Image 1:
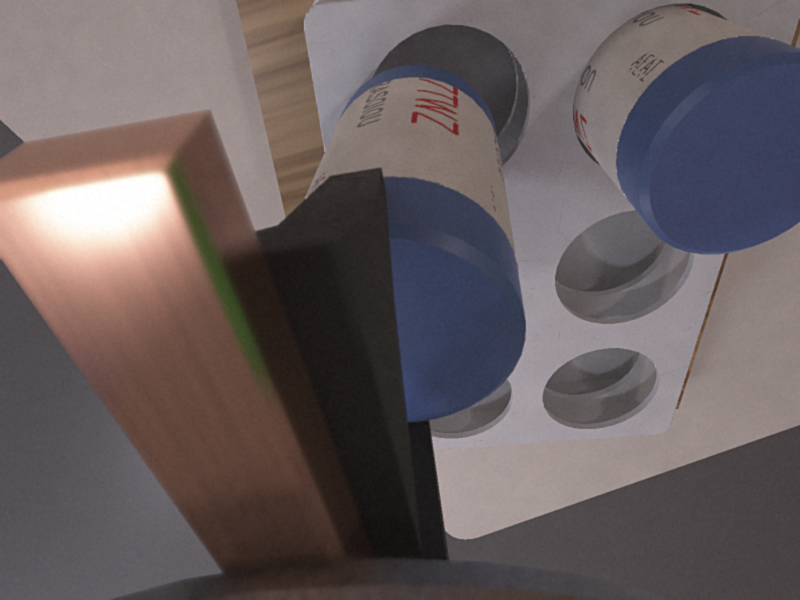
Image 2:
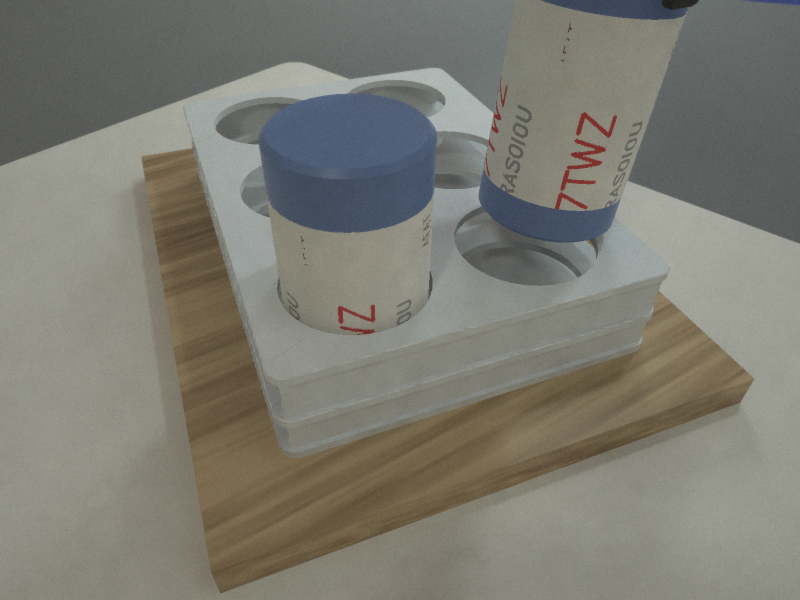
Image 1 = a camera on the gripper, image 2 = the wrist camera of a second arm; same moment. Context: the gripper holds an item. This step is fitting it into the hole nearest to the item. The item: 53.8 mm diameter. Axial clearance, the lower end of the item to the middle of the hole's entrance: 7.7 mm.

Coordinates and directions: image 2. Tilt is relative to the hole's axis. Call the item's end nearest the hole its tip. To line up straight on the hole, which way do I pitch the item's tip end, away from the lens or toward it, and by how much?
Away from the lens, 5°
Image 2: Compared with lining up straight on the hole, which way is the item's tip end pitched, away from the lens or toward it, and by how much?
Toward the lens, 5°
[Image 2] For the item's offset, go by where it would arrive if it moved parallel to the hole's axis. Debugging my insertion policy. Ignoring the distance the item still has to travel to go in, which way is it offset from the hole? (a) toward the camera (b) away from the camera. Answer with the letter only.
b
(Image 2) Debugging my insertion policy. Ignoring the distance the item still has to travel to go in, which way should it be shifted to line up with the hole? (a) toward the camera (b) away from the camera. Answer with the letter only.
a
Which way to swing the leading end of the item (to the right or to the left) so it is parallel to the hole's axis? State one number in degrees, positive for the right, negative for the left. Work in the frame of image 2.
4
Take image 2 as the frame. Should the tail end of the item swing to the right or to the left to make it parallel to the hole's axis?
Left
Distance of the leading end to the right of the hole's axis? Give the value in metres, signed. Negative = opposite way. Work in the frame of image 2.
0.0049
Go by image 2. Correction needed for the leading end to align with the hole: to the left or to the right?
Left
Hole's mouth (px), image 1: [447, 115]
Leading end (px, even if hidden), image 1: [416, 145]
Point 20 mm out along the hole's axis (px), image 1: [453, 136]
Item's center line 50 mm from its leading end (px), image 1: [406, 221]
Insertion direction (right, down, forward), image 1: [-0.02, -0.60, 0.80]
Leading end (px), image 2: [543, 209]
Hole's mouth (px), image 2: [525, 240]
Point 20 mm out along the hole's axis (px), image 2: [533, 196]
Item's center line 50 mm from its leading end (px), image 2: [577, 84]
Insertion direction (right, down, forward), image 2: [-0.01, 0.75, 0.66]
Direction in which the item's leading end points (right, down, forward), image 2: [-0.09, 0.79, 0.61]
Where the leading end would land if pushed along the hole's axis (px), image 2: [540, 225]
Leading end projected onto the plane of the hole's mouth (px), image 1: [415, 137]
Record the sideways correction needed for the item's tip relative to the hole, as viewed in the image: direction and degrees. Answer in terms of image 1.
Left, 6°
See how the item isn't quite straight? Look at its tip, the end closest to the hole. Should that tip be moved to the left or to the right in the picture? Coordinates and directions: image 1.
Left
